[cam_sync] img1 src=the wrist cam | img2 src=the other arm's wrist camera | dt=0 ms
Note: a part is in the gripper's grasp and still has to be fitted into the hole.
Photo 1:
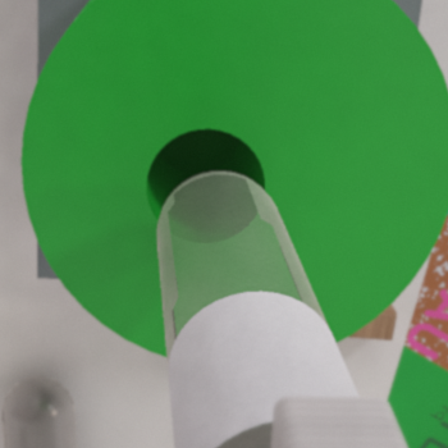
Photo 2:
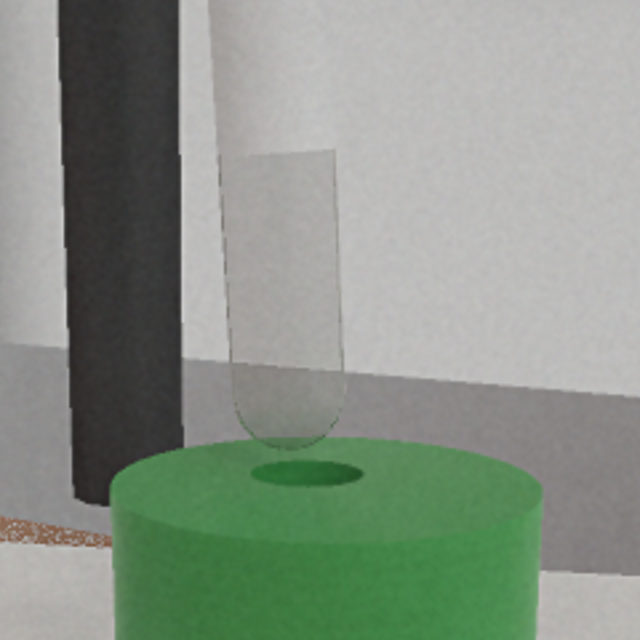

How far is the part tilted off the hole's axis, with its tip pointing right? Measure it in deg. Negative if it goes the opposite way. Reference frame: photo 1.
-1.5
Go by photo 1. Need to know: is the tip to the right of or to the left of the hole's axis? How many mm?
Right, 1 mm
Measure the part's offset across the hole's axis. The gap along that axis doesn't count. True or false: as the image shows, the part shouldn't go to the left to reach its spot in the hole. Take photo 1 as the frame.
False
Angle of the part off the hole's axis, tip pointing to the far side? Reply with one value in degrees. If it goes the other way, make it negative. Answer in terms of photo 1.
-3.3
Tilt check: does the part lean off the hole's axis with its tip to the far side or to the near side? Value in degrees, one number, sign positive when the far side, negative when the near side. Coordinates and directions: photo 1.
-3.3
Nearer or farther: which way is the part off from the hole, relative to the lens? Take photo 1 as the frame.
Farther
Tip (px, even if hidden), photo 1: (213, 212)
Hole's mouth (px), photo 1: (205, 187)
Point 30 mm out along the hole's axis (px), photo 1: (214, 238)
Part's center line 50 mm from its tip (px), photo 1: (245, 337)
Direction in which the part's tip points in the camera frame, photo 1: [-0.07, -0.40, 0.92]
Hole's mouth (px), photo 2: (306, 473)
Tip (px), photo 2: (290, 447)
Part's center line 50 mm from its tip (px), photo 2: (278, 198)
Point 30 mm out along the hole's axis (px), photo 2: (307, 327)
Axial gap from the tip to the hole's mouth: 6 mm
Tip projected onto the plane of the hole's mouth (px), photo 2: (290, 474)
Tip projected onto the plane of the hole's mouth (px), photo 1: (212, 203)
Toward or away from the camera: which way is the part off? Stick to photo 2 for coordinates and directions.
Toward the camera
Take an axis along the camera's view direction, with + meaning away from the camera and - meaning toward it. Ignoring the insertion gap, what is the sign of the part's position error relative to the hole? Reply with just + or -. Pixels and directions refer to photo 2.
-
